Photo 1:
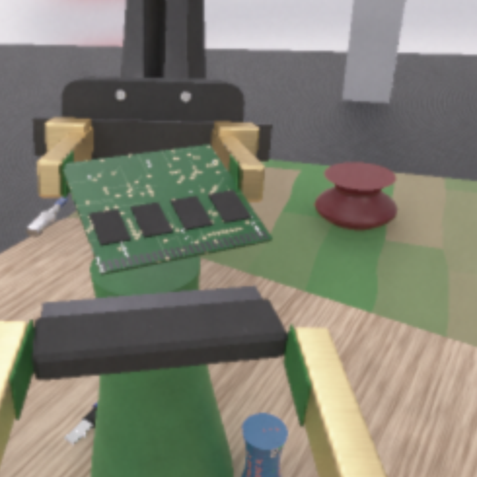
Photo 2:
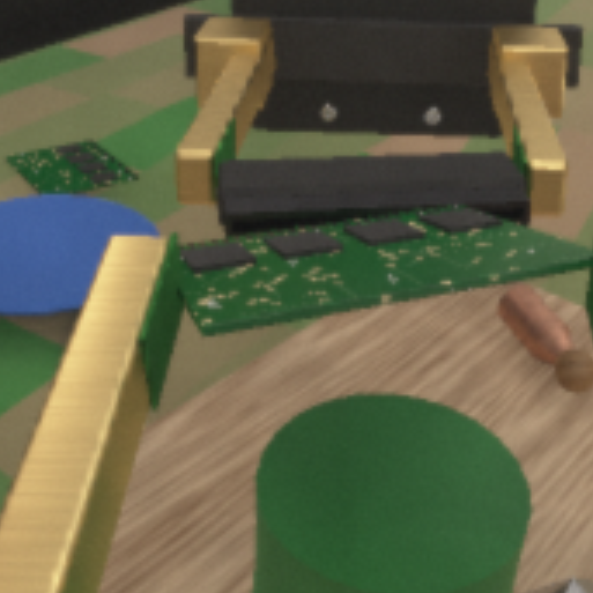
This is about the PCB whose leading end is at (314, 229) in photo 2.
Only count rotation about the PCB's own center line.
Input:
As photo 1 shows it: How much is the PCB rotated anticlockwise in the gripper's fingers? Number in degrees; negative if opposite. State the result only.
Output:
-5
